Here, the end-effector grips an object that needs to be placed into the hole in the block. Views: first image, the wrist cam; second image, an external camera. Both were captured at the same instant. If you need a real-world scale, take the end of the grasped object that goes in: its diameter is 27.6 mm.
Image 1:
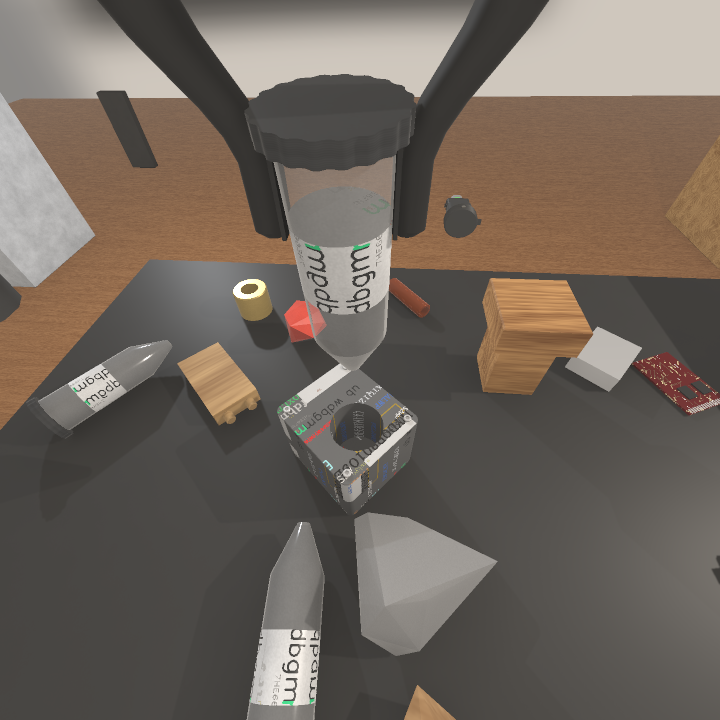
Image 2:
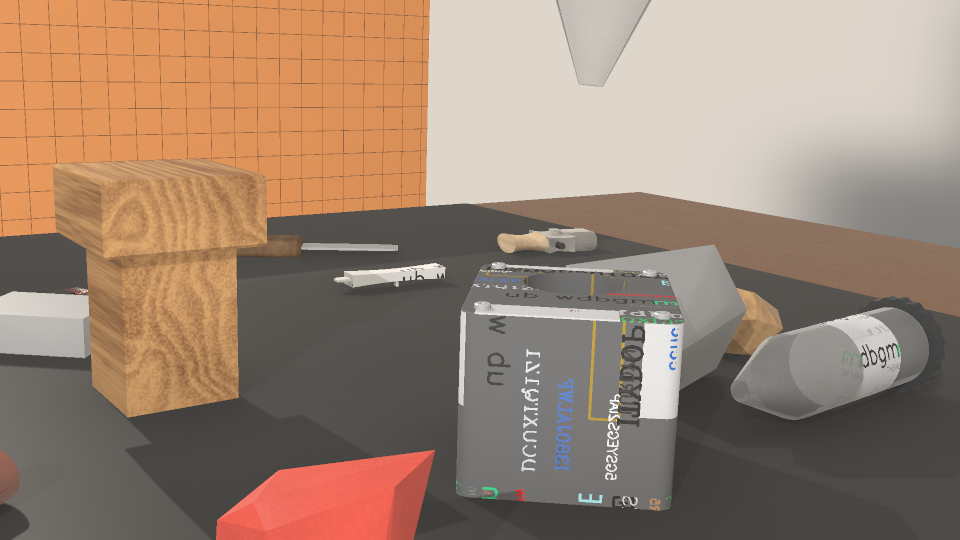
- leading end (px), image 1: (352, 364)
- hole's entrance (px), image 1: (356, 425)
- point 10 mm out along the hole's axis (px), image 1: (356, 416)
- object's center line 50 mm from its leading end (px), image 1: (345, 274)
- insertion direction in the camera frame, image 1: [0.02, 0.65, 0.76]
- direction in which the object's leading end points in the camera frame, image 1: [0.03, 0.57, 0.82]
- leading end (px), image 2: (590, 85)
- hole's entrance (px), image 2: (575, 283)
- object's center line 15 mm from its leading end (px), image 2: (597, 31)
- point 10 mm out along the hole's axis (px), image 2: (577, 249)
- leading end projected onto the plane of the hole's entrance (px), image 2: (580, 282)
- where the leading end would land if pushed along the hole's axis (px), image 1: (356, 429)
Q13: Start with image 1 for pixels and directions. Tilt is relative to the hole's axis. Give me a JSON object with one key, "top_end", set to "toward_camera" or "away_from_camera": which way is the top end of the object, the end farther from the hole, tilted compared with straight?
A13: {"top_end": "toward_camera"}
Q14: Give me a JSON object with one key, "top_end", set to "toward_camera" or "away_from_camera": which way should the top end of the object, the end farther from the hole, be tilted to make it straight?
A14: {"top_end": "away_from_camera"}
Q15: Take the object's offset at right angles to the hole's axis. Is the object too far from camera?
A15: No
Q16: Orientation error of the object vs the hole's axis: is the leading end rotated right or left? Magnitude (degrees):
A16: right, 1°
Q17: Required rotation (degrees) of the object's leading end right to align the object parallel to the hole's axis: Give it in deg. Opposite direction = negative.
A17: -1
